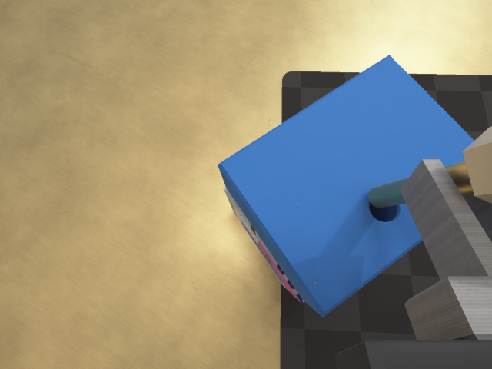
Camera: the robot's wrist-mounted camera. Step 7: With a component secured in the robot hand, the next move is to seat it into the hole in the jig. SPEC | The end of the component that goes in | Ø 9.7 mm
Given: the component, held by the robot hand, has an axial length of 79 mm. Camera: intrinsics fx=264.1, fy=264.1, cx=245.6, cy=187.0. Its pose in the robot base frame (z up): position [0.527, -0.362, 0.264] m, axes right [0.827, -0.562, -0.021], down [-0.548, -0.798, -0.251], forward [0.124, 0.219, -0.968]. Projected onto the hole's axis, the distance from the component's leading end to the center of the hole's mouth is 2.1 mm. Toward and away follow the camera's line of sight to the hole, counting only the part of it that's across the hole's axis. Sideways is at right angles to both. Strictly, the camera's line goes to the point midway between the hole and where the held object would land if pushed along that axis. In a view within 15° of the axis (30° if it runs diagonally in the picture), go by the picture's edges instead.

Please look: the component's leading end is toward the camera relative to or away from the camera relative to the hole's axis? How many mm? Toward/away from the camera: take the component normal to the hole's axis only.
toward, 1.2 mm
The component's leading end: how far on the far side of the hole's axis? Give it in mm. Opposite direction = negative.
-1.2
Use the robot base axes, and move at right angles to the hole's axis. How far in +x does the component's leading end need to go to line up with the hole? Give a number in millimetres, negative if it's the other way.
0.0
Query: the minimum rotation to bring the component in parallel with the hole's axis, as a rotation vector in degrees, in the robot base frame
[-8, -5, 0]
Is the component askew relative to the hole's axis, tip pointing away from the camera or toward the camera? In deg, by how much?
toward, 6°
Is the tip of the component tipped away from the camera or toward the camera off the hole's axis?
toward
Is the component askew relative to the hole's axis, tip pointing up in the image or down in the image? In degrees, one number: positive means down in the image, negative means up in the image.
-7
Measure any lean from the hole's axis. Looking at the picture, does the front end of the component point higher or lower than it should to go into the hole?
higher
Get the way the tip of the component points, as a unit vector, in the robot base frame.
[-0.08, 0.15, -0.99]
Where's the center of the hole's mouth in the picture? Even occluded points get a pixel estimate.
(384, 208)
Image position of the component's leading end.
(378, 197)
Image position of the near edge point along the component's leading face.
(369, 200)
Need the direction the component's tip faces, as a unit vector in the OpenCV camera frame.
[-0.13, 0.17, 0.98]
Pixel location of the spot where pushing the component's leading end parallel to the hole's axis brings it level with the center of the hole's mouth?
(376, 198)
